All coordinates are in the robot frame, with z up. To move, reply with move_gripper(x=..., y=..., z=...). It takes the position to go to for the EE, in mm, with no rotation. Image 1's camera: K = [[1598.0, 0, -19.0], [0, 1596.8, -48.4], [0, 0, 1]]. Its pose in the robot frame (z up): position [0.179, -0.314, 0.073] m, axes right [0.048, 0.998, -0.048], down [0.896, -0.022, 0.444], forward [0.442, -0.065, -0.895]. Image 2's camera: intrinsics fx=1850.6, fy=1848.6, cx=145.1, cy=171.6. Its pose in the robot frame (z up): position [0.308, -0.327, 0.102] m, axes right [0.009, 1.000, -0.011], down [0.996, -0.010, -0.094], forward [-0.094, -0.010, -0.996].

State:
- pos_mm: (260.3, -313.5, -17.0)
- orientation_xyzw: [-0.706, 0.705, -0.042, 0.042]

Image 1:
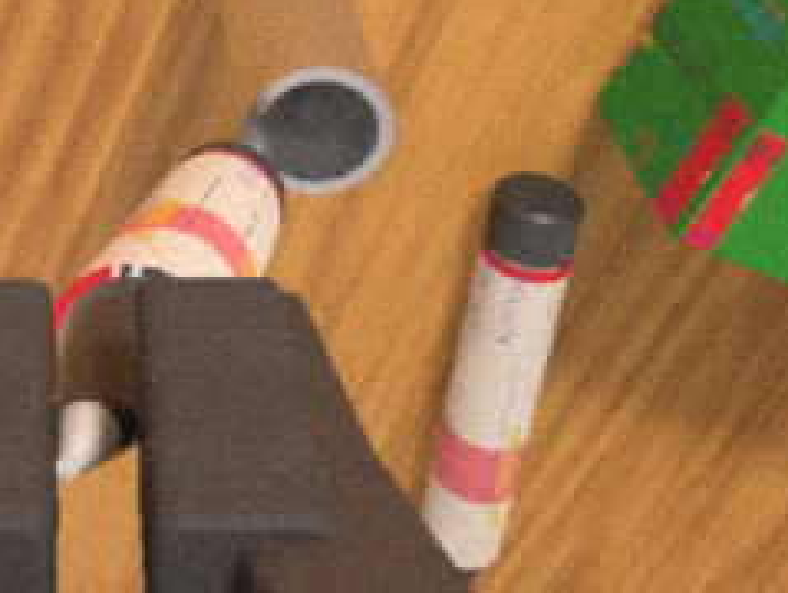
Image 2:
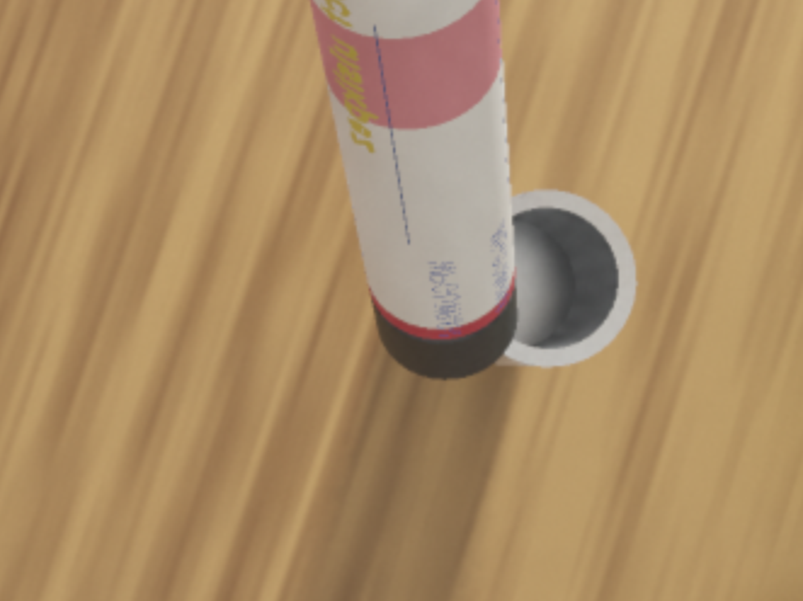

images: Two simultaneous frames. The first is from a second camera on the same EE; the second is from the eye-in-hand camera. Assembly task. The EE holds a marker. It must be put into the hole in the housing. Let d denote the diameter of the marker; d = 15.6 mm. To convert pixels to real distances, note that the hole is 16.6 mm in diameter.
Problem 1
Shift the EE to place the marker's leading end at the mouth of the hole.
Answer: move_gripper(x=255.4, y=-300.4, z=-25.2)
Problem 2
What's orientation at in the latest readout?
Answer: [-0.706, 0.705, -0.042, 0.042]
